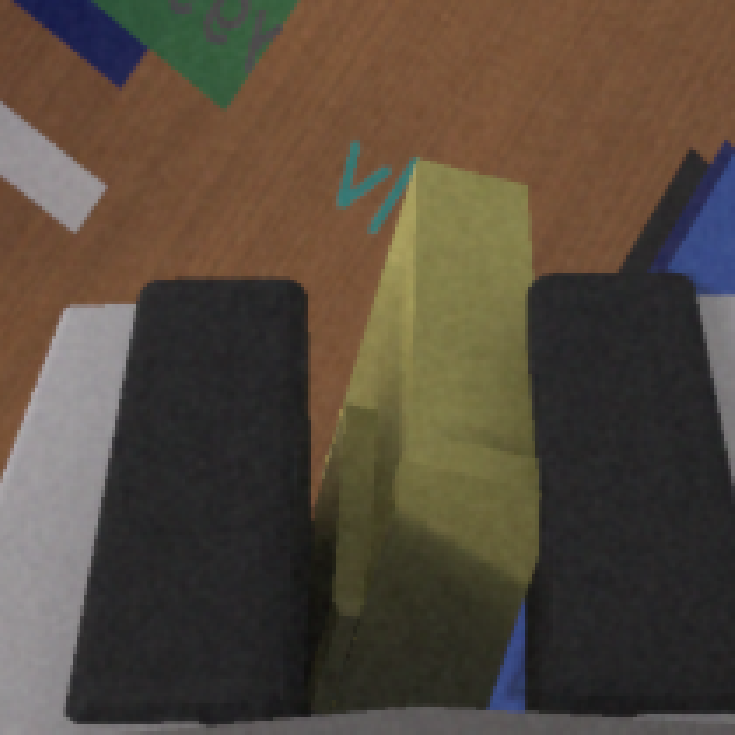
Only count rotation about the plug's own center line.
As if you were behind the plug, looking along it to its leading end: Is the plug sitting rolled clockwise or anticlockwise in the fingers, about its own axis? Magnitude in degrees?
clockwise, 15.5 degrees

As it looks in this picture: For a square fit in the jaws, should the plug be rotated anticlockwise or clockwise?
anticlockwise

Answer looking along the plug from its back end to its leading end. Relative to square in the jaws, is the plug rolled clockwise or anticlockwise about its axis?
clockwise

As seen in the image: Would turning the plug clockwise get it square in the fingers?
no
